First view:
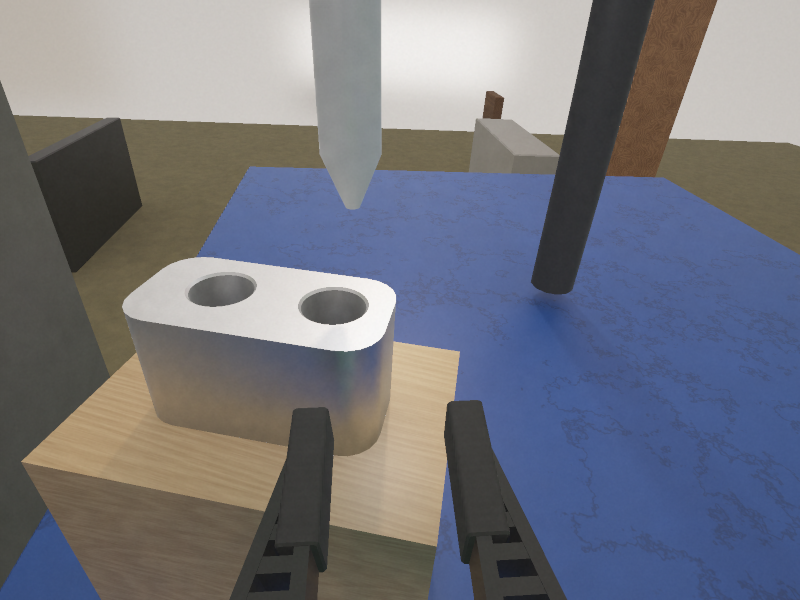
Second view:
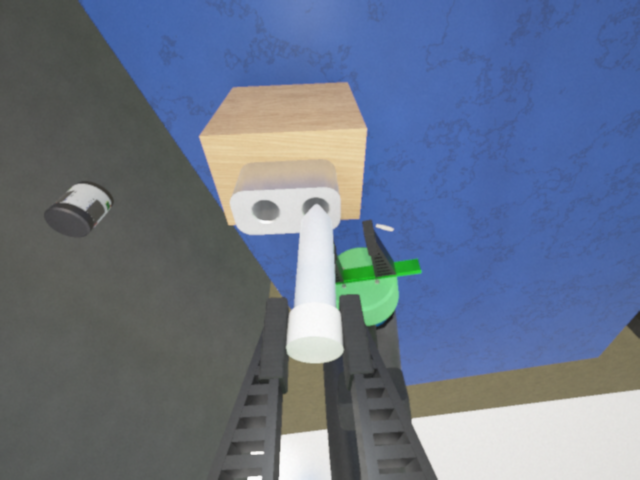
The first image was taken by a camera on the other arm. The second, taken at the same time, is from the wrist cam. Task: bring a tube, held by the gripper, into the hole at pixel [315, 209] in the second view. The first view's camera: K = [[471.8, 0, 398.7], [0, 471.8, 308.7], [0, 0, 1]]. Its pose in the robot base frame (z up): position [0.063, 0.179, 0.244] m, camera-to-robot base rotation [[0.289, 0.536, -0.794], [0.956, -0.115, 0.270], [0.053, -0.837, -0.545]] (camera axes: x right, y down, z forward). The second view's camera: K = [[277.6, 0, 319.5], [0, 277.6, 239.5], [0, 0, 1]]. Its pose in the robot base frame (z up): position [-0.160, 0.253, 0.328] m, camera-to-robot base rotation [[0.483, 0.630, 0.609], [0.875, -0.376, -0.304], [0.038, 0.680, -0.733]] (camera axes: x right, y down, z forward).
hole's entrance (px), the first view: (333, 304)
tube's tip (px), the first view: (352, 206)
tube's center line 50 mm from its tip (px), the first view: (345, 12)
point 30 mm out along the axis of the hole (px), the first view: (331, 208)
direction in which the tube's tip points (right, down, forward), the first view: [-0.02, 0.85, 0.53]
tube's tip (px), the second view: (316, 207)
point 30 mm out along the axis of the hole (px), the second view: (317, 237)
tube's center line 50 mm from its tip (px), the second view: (315, 269)
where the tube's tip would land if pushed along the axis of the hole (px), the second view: (315, 186)
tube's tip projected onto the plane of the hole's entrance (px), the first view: (352, 275)
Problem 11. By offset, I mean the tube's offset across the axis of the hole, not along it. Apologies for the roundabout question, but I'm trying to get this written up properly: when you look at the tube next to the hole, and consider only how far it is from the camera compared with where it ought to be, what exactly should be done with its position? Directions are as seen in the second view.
Move it farther from the camera
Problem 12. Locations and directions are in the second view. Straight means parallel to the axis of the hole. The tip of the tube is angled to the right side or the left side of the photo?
It is angled to the right side.
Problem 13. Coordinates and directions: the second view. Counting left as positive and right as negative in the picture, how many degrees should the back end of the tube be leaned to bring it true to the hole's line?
-2°
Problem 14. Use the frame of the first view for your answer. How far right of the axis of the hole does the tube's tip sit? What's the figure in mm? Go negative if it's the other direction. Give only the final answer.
6.0
